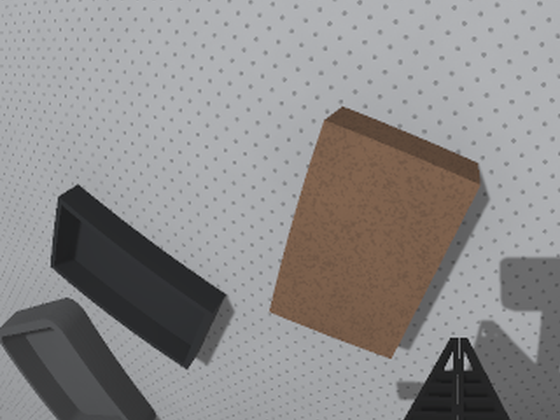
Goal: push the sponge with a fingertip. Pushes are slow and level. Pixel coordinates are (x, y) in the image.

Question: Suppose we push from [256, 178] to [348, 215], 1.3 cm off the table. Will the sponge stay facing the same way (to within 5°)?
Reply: No.

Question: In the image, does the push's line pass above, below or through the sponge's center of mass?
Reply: Above it

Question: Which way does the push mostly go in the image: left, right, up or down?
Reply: right
